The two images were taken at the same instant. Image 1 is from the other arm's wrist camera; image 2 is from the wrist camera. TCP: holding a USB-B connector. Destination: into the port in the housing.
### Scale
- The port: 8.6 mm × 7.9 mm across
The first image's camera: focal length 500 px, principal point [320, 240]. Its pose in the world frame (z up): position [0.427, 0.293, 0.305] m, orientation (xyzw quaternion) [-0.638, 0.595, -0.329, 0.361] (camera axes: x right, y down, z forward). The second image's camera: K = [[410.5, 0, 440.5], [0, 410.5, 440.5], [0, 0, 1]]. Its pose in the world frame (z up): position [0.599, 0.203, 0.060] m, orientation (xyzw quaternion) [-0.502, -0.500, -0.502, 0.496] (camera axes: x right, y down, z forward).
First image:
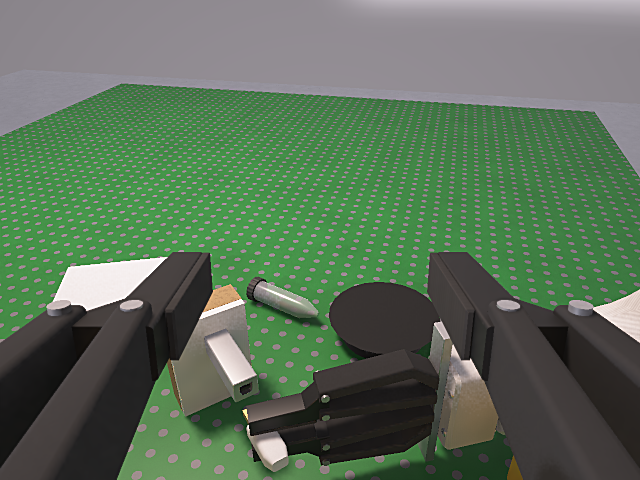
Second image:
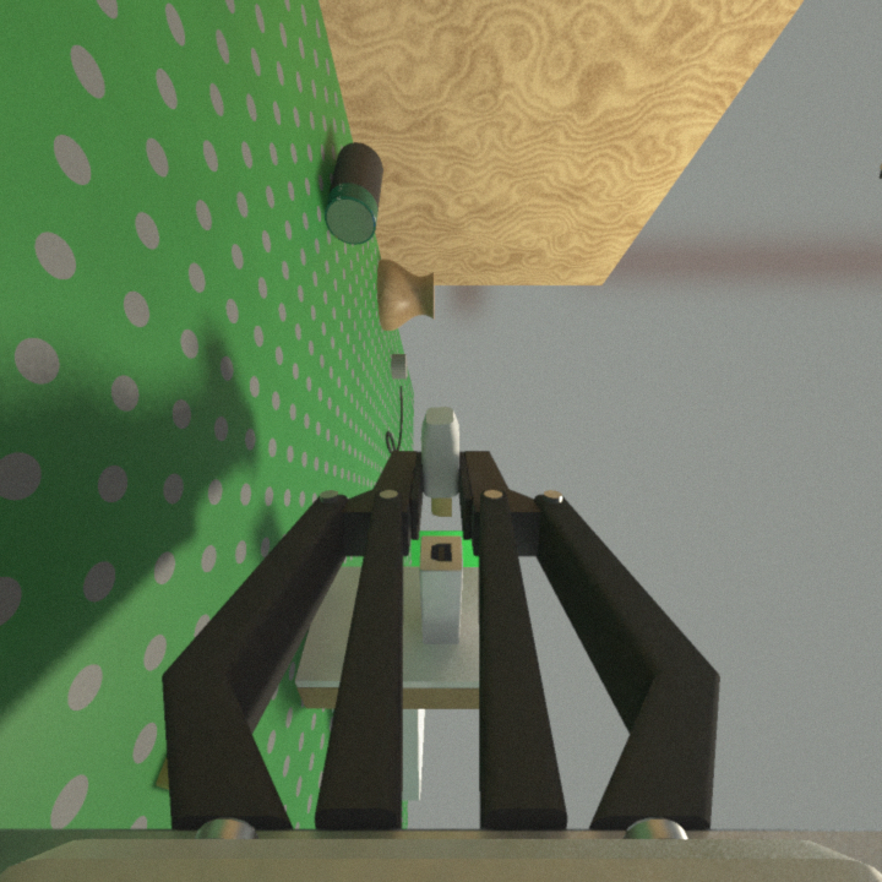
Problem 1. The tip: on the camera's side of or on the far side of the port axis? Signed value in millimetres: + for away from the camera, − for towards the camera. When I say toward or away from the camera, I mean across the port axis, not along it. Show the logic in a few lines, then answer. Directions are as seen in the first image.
The first image: tip at [249, 411], port at [246, 389]
The second image: tip at [441, 509], port at [441, 552]
Let g be the gap along the axis, d the offset away from the first image's camera, and s the offset to the right in the first image
s ≈ -5.6 mm
In the first image it looks 11.9 mm out along the axis: 0.77 g + 0.64 d + 0.01 s = 11.9
In the second image it looks 0.1 mm across the axis (right is positive): -0.96 d + 0.27 s = 0.1
Solving: g = 16.9 mm, d = -1.7 mm
Answer: -1.7
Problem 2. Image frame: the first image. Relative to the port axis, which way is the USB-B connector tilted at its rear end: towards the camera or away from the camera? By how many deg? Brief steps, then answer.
If it were straight, the USB-B connector would be seen about 52° from end-on
It's seen about 53° from end-on
Its rear end leans 53 - 52 = 1° away from the camera, so its tip points towards the camera
Answer: away, 1°
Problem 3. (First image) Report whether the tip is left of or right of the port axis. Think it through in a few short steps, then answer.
Tip at [249, 411], port at [246, 389]
Gap along the axis ≈ 17.1 mm
Pushed straight in, it lands at [237, 392]
Its miss has a component of 9.2 px left
Scale that way ≈ 1.66 px/mm
Offset = 9.2 / 1.66 = 5.5 mm
Answer: left
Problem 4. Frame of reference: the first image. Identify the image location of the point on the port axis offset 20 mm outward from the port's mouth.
[259, 410]
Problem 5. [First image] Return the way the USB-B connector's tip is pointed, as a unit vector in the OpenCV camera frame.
[-0.52, -0.45, 0.72]
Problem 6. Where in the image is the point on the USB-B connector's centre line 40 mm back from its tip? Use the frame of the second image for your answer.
[440, 417]
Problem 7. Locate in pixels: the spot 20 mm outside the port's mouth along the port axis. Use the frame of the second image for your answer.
[441, 515]
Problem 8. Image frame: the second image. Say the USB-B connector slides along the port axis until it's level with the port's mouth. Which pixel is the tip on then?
[441, 540]
